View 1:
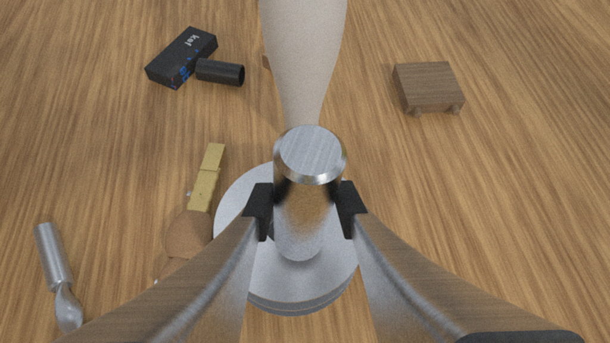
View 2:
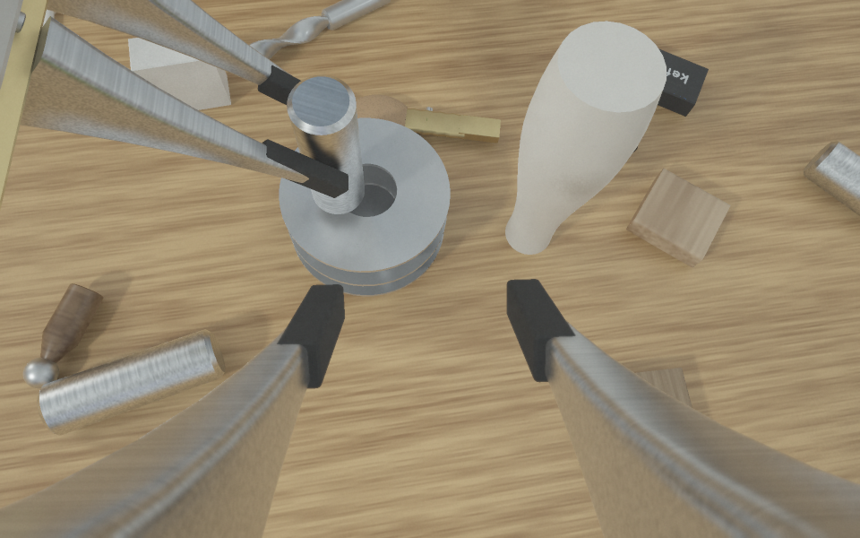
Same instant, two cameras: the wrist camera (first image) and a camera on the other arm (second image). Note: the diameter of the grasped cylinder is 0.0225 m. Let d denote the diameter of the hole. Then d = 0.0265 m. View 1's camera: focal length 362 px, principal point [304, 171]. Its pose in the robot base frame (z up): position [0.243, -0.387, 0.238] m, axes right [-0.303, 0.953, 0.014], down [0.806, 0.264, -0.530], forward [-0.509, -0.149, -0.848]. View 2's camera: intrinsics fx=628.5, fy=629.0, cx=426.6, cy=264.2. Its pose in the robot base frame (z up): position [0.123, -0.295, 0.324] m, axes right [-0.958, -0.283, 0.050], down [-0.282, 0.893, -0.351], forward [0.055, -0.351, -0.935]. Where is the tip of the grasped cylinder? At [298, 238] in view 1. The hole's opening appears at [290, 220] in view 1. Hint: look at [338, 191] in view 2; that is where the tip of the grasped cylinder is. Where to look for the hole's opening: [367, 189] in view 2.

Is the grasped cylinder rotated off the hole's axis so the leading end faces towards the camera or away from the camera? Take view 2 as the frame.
away

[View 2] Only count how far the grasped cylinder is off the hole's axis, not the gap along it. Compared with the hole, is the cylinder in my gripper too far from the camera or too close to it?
It's too close to the camera.

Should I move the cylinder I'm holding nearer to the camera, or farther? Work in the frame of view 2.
I should move it farther.

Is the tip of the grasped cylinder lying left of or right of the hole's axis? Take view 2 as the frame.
left

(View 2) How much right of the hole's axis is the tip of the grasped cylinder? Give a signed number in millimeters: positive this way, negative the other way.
-12.4

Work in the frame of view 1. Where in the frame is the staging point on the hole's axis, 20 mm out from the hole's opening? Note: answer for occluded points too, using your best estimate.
[289, 202]

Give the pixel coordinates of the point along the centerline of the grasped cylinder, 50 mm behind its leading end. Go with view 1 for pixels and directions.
[305, 184]

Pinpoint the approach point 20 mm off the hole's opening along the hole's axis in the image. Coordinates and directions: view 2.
[365, 167]

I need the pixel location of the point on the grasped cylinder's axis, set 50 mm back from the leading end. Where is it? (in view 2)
[327, 133]

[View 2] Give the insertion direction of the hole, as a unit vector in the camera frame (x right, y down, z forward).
[-0.05, 0.35, 0.93]

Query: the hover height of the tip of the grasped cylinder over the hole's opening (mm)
6.3 mm

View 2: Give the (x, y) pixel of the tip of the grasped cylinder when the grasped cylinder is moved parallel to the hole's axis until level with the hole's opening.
[340, 198]

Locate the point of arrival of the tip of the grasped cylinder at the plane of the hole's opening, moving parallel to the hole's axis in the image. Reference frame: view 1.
[298, 243]
